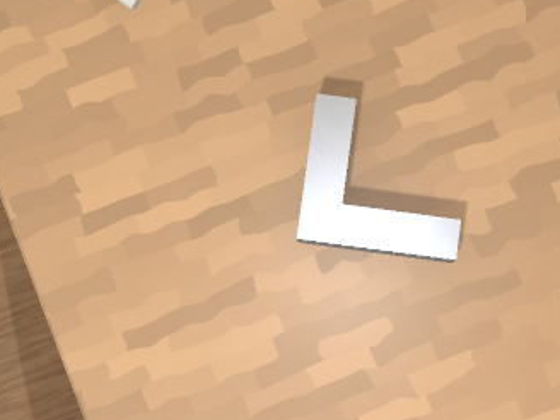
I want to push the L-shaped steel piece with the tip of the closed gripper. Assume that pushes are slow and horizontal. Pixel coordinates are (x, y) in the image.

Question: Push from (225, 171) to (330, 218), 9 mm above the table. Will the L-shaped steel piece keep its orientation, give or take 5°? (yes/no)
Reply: no
